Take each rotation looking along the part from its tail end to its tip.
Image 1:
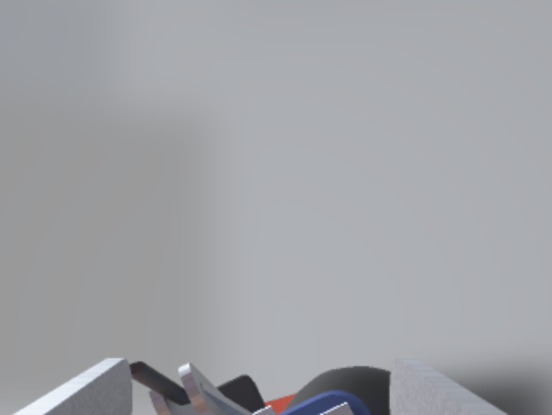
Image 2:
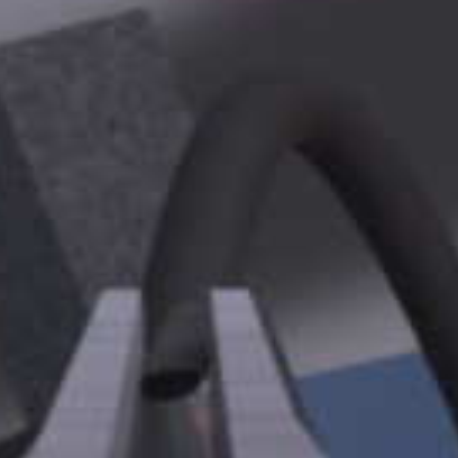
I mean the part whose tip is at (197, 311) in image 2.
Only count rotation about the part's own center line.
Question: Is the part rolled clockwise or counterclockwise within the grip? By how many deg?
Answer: 10° counterclockwise

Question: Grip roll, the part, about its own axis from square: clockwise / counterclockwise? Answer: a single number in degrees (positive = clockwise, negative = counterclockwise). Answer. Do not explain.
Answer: -10
